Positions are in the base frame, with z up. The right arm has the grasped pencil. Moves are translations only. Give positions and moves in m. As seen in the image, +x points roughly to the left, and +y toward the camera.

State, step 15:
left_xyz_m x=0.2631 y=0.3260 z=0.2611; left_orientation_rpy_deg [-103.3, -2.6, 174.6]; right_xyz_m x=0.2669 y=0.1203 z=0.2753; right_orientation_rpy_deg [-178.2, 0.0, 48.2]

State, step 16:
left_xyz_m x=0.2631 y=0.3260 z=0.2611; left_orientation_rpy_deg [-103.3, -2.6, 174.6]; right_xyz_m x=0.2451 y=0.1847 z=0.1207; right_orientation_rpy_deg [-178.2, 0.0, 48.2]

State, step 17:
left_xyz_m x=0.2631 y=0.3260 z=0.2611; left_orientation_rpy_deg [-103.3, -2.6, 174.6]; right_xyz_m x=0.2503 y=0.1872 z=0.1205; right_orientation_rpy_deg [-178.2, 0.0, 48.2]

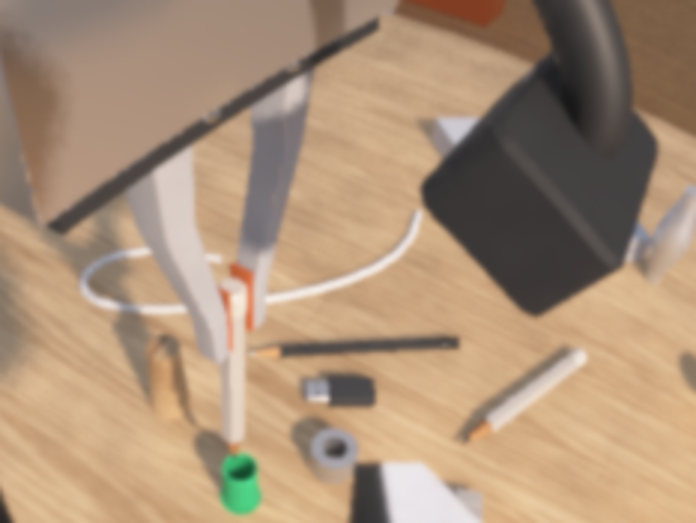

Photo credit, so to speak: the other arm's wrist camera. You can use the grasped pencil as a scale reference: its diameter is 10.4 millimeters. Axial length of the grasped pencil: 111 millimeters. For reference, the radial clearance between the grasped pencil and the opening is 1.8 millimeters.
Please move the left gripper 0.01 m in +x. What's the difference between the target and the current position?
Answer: x=0.0100 y=0.0000 z=0.0000
